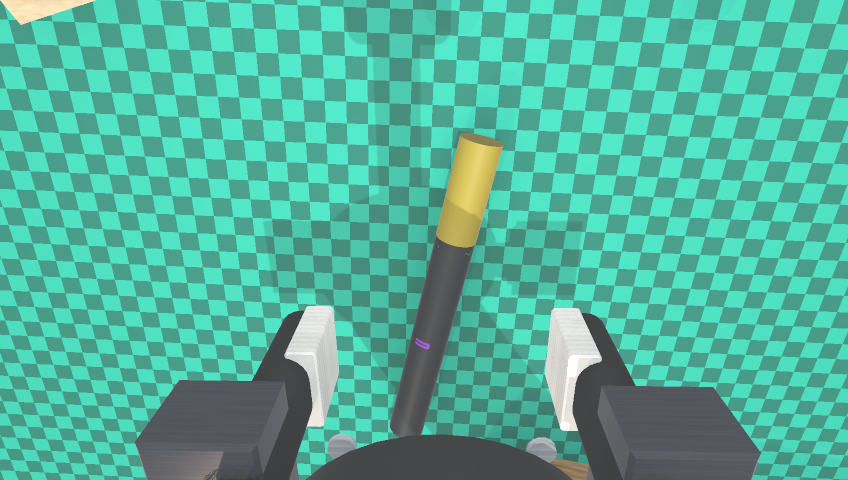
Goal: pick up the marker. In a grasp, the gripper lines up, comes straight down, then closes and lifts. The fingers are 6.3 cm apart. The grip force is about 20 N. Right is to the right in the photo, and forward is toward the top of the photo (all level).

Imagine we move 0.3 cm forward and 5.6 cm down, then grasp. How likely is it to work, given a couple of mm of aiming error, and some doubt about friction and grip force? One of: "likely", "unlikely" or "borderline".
borderline
